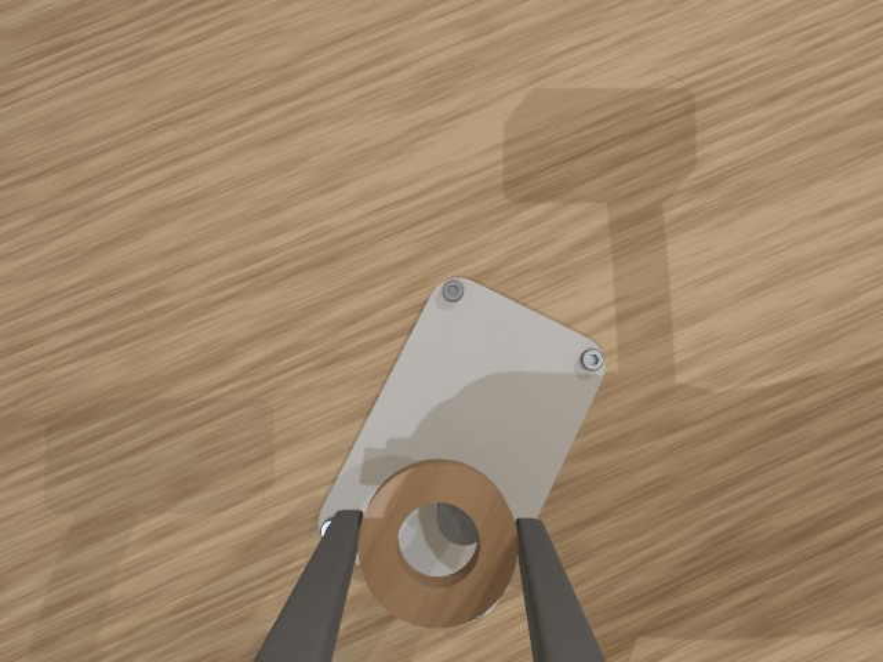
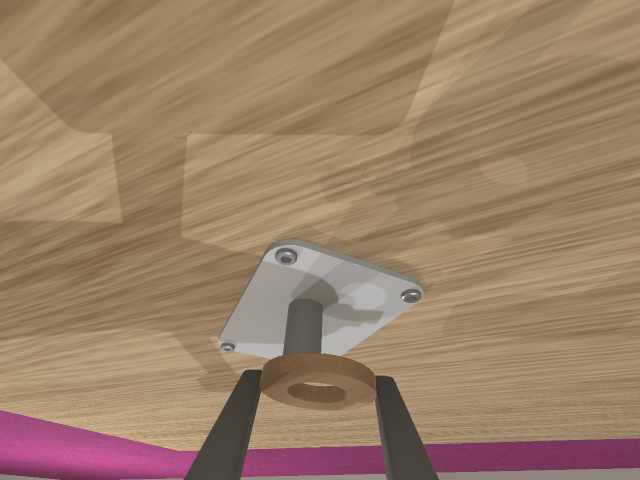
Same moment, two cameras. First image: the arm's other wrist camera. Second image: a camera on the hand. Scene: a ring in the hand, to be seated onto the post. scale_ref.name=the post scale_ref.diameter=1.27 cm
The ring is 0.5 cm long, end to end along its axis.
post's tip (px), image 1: [463, 517]
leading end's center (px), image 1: [438, 535]
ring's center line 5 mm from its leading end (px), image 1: [438, 545]
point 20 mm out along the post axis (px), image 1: [468, 553]
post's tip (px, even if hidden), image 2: [300, 371]
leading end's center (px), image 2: [318, 376]
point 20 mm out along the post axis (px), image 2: [295, 444]
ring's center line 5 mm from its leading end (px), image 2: [317, 393]
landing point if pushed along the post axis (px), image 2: [319, 368]
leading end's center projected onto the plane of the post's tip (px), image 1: [438, 531]
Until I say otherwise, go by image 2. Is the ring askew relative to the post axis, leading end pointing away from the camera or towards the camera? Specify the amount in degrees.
away, 1 degree
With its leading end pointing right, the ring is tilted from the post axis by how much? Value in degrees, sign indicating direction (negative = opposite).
2
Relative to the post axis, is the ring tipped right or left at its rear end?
left
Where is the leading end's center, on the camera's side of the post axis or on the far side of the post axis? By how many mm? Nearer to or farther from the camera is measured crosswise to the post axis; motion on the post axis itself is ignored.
camera's side, 4 mm
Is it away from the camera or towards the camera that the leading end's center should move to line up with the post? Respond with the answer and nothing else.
away
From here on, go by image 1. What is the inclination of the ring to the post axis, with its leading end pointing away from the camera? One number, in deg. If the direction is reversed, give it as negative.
-2
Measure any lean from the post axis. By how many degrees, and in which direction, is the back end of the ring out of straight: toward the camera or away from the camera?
2°, away from the camera
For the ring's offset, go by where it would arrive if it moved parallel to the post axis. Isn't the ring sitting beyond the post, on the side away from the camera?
Yes
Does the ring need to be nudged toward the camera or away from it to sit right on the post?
Toward it
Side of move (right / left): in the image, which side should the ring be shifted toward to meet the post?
Right
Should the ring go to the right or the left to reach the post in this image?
The right
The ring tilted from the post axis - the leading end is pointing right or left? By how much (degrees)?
left, 2 degrees
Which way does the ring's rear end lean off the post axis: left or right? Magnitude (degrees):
right, 2 degrees
